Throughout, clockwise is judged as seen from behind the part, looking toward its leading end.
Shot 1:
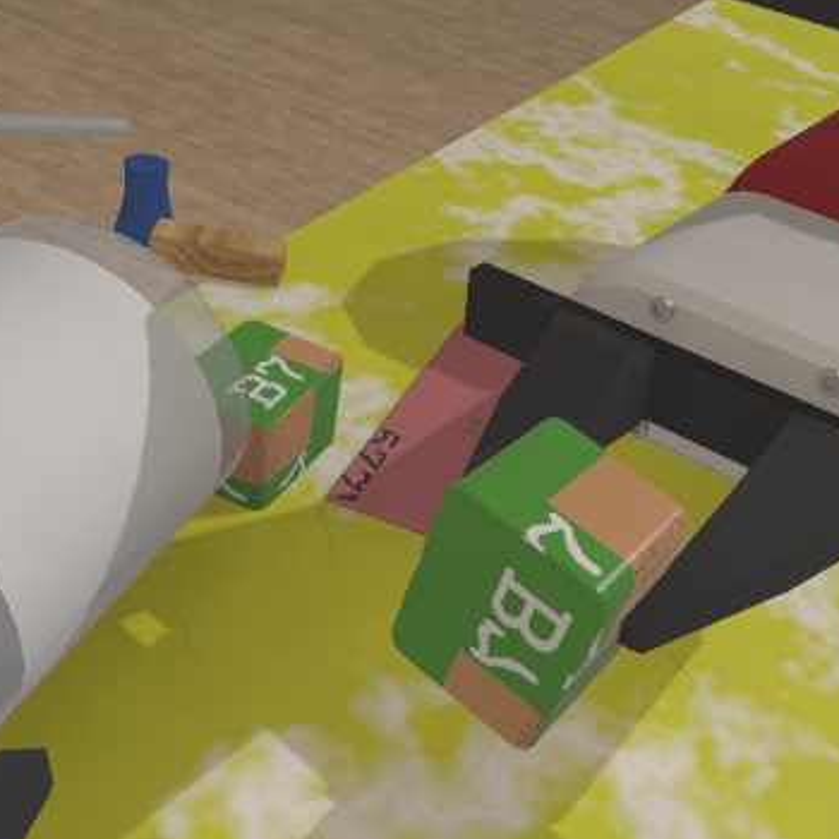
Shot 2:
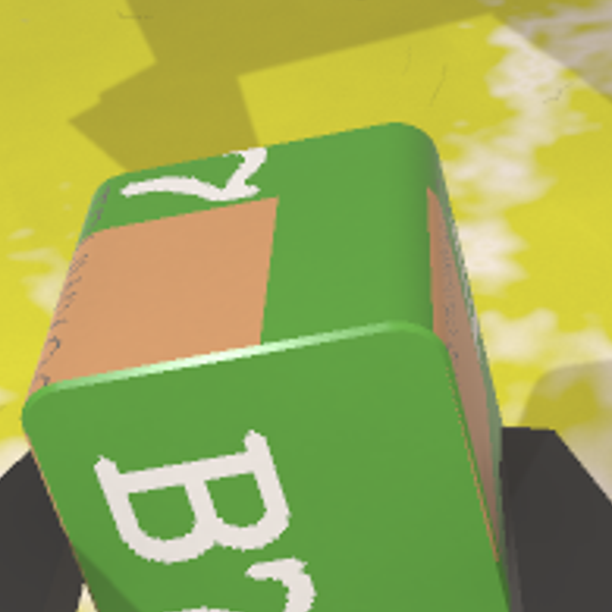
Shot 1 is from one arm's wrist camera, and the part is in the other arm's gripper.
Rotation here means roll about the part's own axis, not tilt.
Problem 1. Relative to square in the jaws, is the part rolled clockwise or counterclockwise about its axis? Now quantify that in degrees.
12 degrees counterclockwise
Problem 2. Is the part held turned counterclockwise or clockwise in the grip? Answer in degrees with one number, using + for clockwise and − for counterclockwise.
-12
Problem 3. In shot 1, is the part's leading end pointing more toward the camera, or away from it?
Toward
